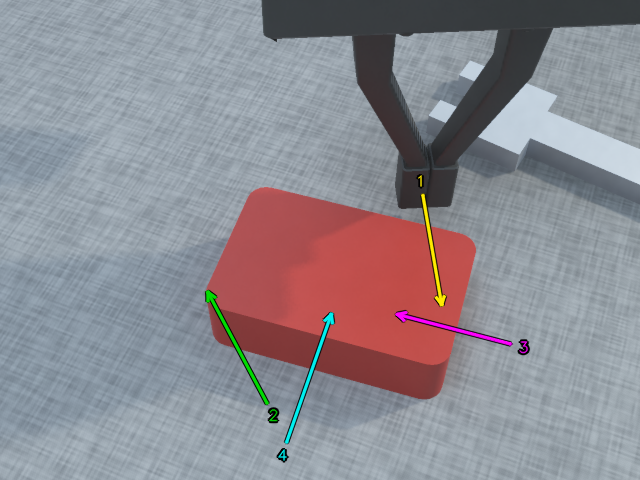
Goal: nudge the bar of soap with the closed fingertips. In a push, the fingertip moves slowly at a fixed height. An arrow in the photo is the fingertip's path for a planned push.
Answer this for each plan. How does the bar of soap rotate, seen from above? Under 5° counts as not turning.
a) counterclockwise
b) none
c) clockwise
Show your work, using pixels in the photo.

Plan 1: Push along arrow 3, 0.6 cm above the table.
Center of mass: [342, 289]
Path: [510, 343] to [397, 314]
The line of the push goes through the center of mass.
That leaves almost no lever to turn it.
Answer: b
